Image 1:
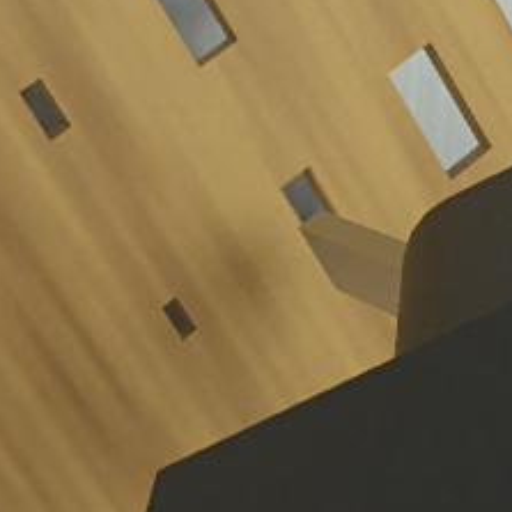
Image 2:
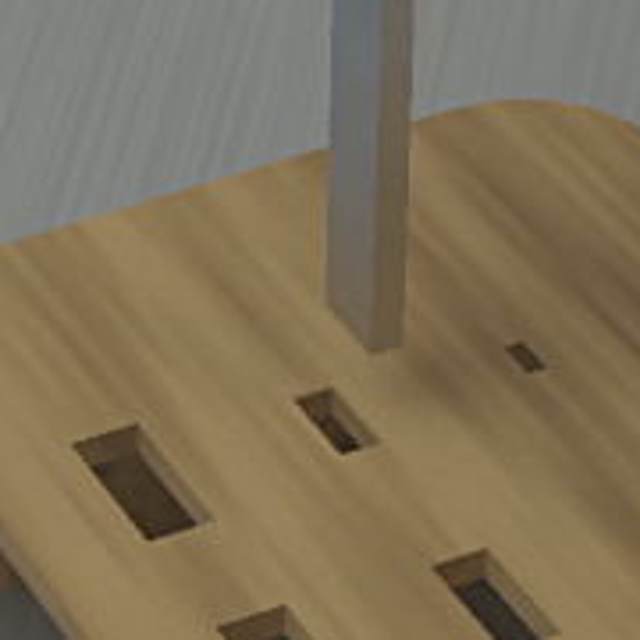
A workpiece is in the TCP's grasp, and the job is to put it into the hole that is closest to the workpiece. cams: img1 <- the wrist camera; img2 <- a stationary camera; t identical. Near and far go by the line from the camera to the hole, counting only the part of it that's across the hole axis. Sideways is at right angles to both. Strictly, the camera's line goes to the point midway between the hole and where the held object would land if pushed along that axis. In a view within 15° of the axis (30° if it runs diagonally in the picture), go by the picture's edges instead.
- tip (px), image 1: [327, 248]
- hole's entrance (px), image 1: [315, 211]
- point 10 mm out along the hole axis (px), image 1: [357, 226]
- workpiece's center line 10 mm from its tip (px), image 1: [370, 267]
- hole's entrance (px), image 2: [336, 418]
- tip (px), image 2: [364, 328]
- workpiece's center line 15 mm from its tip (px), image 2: [368, 169]
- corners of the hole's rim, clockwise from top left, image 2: [293, 397], [331, 384], [380, 440], [342, 453]
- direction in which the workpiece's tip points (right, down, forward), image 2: [0.01, 0.82, 0.57]
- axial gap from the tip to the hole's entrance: 7 mm
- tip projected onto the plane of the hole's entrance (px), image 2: [363, 401]
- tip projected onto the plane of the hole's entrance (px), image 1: [297, 236]

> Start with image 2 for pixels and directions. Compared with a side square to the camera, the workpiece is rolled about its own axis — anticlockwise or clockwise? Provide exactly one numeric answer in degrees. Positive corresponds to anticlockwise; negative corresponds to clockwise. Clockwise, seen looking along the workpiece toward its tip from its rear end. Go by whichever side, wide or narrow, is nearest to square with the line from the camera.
30

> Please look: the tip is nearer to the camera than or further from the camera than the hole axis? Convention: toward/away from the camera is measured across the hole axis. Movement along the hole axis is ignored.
further

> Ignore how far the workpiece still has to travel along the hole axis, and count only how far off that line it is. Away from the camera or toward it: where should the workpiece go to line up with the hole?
Toward it

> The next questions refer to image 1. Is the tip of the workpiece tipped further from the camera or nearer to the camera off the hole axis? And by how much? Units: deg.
1° further

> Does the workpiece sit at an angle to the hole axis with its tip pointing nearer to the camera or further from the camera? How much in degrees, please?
1° further

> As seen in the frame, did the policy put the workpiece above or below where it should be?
Below

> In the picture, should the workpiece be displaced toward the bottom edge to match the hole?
No
